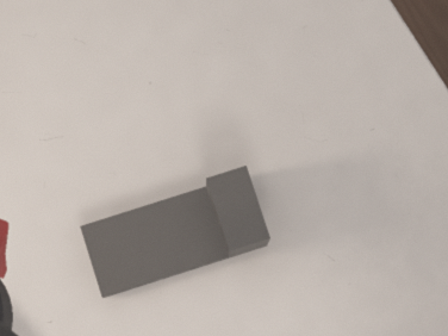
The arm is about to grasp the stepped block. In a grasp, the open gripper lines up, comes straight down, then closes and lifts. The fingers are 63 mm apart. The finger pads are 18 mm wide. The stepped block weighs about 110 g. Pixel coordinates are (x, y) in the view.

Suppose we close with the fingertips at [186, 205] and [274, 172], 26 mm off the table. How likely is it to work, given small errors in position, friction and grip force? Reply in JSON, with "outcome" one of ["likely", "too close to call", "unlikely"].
{"outcome": "likely"}
